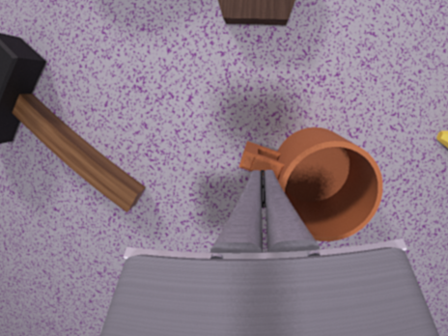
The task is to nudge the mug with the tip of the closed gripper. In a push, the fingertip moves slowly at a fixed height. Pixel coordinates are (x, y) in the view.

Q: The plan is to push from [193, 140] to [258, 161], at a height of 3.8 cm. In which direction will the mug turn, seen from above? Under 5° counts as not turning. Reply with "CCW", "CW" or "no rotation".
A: no rotation

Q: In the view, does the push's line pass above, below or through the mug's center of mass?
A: Through it
